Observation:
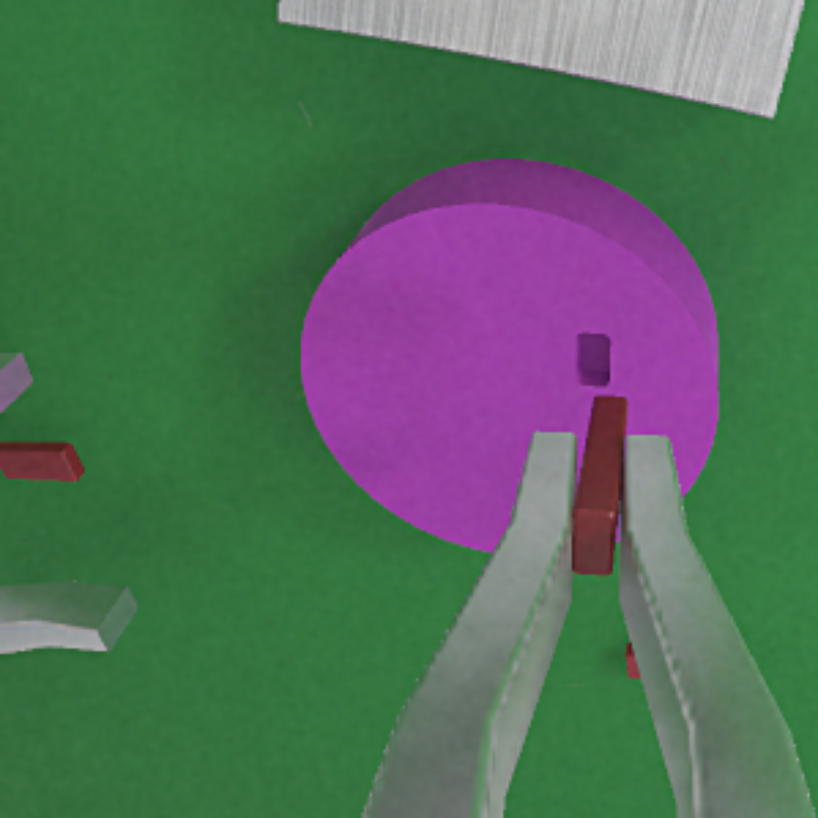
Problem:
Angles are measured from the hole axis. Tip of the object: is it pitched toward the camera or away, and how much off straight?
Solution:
Away, 6°
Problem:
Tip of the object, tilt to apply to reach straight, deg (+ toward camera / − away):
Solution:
6°
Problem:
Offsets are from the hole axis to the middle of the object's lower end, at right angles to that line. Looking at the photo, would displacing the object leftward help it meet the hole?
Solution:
Yes
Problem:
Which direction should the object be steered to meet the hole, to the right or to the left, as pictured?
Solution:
It should be steered to the left.
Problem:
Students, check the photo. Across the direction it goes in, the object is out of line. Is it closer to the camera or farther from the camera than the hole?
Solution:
Closer
